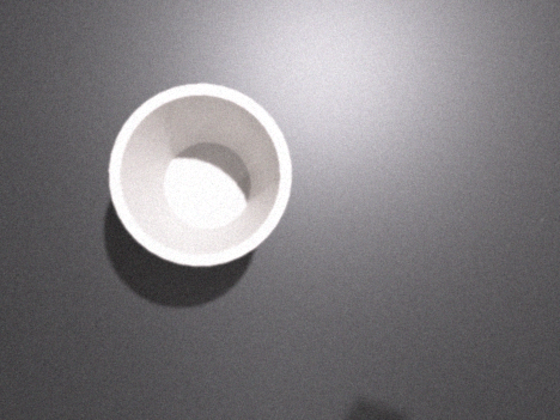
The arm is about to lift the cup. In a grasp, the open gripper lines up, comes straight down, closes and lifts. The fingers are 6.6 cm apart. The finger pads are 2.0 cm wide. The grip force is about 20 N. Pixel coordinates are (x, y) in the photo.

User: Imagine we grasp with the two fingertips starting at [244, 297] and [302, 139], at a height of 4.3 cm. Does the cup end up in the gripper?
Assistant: No
